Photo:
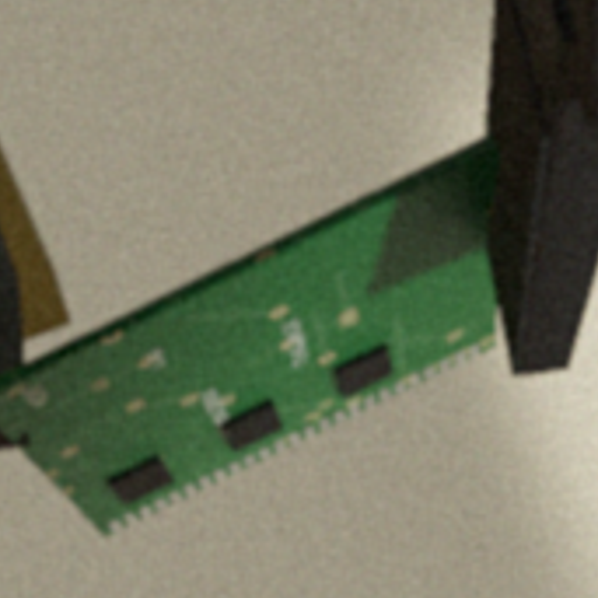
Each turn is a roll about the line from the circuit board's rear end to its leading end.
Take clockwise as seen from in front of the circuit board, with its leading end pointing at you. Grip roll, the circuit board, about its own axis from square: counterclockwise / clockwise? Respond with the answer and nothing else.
Clockwise

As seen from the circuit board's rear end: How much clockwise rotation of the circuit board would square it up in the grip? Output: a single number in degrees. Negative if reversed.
+17

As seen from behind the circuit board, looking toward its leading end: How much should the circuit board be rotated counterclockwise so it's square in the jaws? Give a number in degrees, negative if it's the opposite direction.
-17

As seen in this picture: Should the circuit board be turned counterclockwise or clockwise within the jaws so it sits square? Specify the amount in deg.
Clockwise, 17°
